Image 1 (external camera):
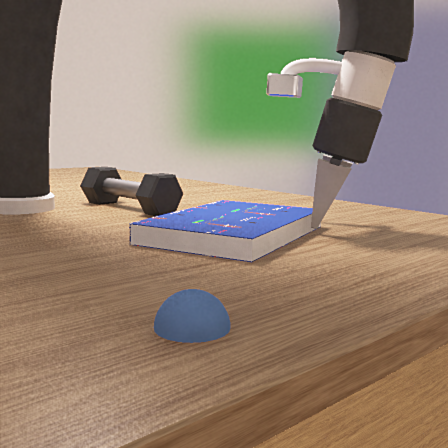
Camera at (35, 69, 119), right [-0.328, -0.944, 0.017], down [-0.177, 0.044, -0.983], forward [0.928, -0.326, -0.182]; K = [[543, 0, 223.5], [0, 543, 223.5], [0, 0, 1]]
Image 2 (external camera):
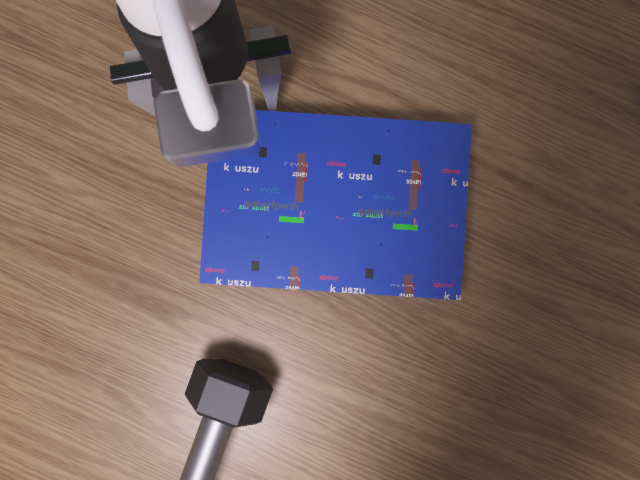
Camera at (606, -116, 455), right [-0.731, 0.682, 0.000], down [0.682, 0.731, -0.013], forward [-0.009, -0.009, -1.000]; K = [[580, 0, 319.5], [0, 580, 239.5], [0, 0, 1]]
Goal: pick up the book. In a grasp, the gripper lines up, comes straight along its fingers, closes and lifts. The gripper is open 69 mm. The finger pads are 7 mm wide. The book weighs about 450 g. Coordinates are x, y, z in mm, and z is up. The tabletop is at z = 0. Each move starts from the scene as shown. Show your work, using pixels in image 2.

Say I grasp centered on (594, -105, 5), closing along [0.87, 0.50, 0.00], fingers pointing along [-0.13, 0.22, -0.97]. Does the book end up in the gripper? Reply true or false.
Open fingertips: (327, 290) and (353, 205)
Their height above the table: 5 mm
Way in: a finger hits the book at (347, 195).
Answer: false

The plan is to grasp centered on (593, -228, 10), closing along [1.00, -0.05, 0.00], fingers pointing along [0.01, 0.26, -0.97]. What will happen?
Open fingertips: (198, 159) and (267, 101)
Their height above the table: 10 mm
Way in: clear.
The fingers overlap it by 13 mm from their tips.
They meet a corner or a slope.
That's too steep for friction to hold.
Answer: It slips out as the fingers close.
